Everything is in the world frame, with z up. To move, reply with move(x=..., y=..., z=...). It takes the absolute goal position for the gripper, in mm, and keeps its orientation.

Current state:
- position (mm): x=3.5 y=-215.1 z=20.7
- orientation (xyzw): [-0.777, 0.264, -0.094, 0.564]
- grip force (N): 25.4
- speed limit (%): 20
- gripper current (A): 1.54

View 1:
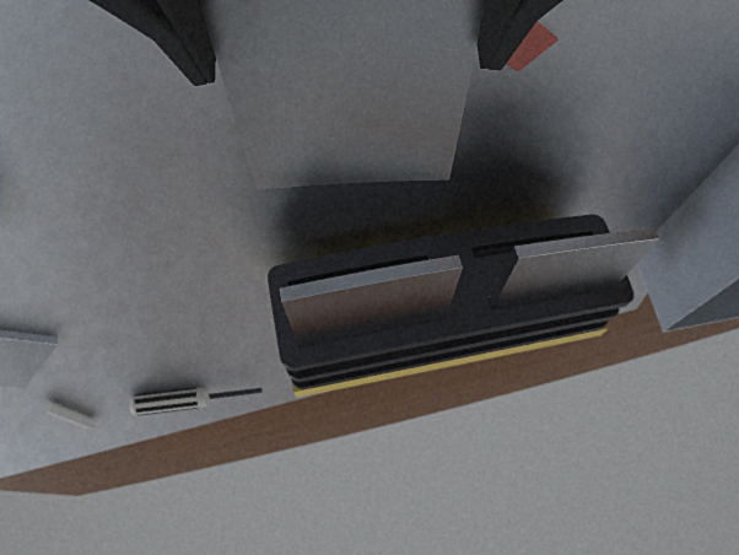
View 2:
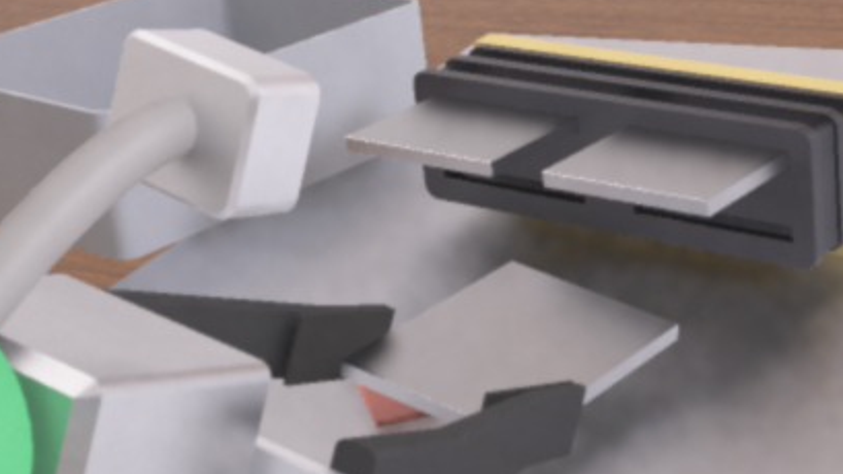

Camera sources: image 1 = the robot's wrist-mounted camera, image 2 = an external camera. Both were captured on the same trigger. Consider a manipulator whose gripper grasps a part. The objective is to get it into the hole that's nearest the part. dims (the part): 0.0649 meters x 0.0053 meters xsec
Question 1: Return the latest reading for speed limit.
20%
